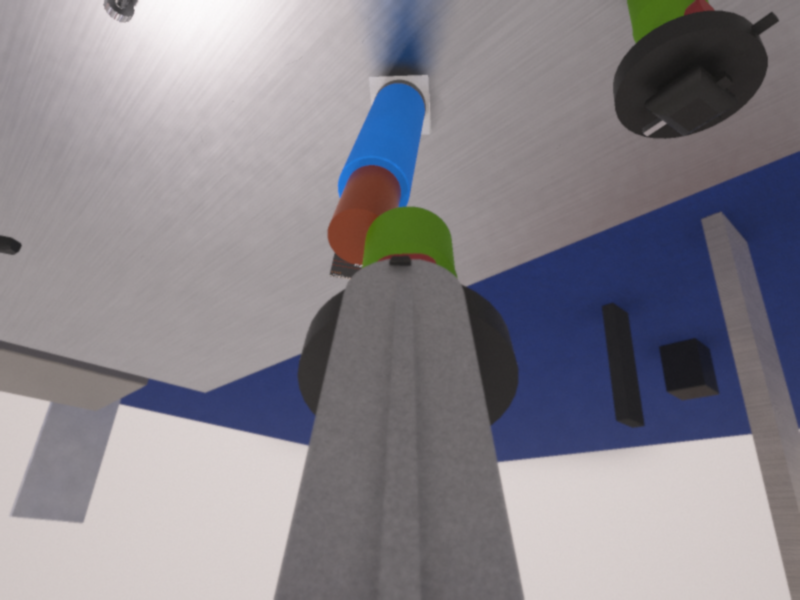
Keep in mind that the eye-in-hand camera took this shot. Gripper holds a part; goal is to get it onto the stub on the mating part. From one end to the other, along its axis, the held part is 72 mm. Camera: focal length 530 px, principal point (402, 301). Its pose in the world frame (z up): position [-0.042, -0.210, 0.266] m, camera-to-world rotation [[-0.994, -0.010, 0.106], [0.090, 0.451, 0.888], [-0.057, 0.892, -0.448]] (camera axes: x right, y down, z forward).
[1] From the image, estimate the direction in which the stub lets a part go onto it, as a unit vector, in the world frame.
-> [0.00, 0.45, -0.89]
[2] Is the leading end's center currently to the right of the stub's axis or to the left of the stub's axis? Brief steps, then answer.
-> Leading end at (408, 244), stub at (359, 237)
Gap along the axis ≈ 1.3 mm
Pushed straight on, it lands at (409, 242)
Its miss has a component of 49.7 px to the right
Scale that way ≈ 3.12 px/mm
Offset = 49.7 / 3.12 = 15.9 mm
Answer: right
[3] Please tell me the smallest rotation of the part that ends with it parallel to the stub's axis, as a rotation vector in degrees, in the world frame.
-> [3, 4, 2]
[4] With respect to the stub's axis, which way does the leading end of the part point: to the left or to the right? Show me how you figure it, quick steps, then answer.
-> Leading end at (408, 244)
10 mm back along its center line: (408, 262)
If it were straight, that would be at (406, 261)
The difference has a component of 2.8 px to the right
At about 3.29 px/mm, that's 2.8 / 3.29 = 0.9 mm
Its back end leans asin(0.9 / 10) = 5° that way, so its leading end points to the left
Answer: left
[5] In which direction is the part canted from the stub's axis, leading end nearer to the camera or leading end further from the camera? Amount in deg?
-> 1° nearer
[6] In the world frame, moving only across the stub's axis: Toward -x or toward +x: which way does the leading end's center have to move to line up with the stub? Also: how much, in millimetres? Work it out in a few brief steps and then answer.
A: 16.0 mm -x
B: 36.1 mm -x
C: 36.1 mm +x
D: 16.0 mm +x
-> Move to the right ≈ -15.9 mm, along [-0.96, 0.24, 0.12]
Move further from the camera ≈ 2.8 mm, along [0.27, 0.86, 0.43]
x: -15.9 × -0.96 + 2.8 × 0.27 = 16.0 mm
Answer: D
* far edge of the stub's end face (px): (353, 263)
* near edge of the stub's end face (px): (364, 209)
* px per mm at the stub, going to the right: 3.1
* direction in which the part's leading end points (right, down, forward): [0.01, -0.63, 0.77]
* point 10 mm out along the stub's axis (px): (353, 254)
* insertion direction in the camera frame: [0.09, -0.60, 0.80]
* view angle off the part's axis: 33°
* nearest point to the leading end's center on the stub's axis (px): (358, 239)
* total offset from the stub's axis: 16.1 mm
